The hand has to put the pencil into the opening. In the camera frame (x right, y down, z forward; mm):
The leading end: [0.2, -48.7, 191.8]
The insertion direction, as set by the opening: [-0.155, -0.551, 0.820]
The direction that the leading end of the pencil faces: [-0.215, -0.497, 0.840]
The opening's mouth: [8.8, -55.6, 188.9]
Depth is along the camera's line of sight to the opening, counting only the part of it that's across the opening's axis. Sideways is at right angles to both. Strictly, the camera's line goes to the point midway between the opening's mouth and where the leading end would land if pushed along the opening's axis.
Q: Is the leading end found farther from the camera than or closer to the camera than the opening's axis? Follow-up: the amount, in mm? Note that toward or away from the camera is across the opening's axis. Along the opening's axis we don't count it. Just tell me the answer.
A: Farther, 2.4 mm

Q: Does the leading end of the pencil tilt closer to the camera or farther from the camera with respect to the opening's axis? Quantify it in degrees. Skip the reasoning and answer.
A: Farther, 1°

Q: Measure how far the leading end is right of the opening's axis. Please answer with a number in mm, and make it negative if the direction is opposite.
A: -11.1

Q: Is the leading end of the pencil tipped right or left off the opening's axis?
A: Left
